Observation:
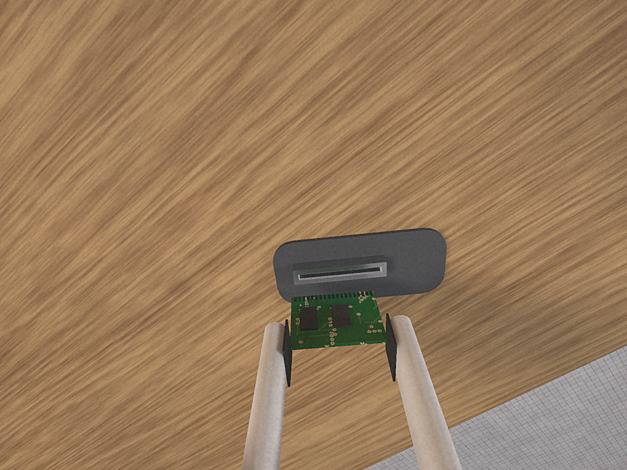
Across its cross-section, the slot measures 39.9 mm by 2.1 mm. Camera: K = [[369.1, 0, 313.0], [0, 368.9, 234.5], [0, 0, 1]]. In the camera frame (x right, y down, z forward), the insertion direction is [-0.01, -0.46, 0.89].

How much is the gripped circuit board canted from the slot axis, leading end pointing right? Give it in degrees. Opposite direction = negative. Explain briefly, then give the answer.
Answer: Leading end at [332, 294]
30 mm back along its center line: [338, 339]
If it were straight, that would be at [336, 339]
The difference has a component of 1.4 px right
At about 2.44 px/mm, that's 1.4 / 2.44 = 0.6 mm
Its tail end leans asin(0.6 / 30) = 1° that way, so its leading end points left
Final answer: -1

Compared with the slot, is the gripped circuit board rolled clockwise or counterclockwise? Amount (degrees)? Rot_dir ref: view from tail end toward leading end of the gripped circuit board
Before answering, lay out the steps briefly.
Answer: Across its leading end, its midline runs from [291, 298] to [372, 291]
Matched to the slot, that would run from [292, 299] to [372, 290]
So it's rolled about 2° clockwise
Final answer: Clockwise, 2 degrees

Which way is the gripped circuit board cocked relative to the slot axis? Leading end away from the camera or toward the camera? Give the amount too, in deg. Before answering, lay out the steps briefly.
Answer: Leading end at [332, 294]
30 mm back along its center line: [338, 339]
If it were straight, that would be at [336, 339]
The difference has a component of 0.0 px toward the camera
At about 1.84 px/mm, that's 0.0 / 1.84 = 0.0 mm
Its tail end leans asin(0.0 / 30) = 0° that way
Final answer: 0 degrees

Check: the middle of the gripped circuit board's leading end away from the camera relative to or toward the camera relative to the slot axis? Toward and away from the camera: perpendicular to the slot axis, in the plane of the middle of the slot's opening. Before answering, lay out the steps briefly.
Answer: Leading end at [332, 294], slot at [339, 273]
Gap along the axis ≈ 8.2 mm
Pushed straight in, it lands at [331, 284]
Its miss has a component of 10.3 px away from the camera
Scale that way ≈ 1.66 px/mm
Offset = 10.3 / 1.66 = 6.2 mm
Final answer: Away

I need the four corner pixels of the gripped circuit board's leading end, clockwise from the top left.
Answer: [291, 296], [372, 290], [372, 293], [292, 299]

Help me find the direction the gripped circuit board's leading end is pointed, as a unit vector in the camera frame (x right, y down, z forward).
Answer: [-0.03, -0.46, 0.89]

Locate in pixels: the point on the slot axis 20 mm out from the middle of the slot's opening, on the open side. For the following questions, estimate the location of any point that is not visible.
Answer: [343, 298]

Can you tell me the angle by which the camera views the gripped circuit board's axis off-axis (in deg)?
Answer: 37 degrees
